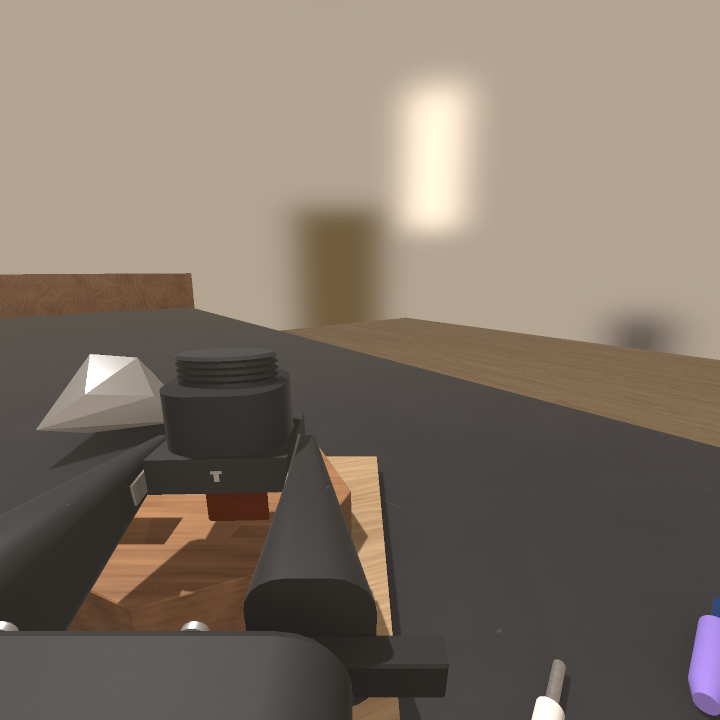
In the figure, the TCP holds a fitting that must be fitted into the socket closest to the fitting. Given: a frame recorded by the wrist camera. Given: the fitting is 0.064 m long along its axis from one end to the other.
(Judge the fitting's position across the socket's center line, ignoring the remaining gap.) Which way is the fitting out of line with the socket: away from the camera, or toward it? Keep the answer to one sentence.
It is out of line toward the camera.
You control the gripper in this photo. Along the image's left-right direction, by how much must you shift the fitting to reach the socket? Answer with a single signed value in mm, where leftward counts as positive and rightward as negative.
-7 mm
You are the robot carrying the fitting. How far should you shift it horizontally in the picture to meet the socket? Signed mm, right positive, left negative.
+7 mm
